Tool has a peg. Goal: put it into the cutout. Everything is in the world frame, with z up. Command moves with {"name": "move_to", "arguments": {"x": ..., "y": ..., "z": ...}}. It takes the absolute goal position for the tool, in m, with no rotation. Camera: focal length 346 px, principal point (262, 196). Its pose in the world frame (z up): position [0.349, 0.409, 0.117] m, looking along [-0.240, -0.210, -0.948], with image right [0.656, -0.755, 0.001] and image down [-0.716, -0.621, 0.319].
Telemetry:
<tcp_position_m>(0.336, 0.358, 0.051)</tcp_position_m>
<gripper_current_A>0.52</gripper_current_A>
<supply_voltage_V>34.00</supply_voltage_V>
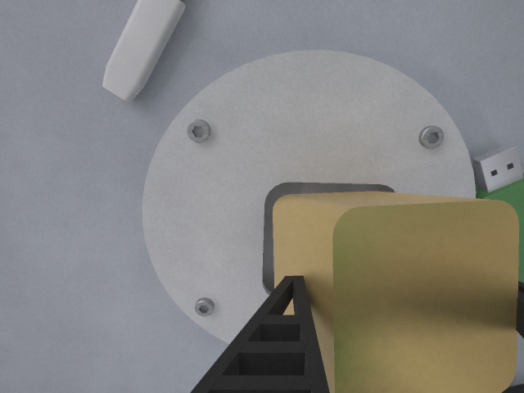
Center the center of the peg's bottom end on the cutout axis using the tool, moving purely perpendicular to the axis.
{"name": "move_to", "arguments": {"x": 0.335, "y": 0.357, "z": 0.051}}
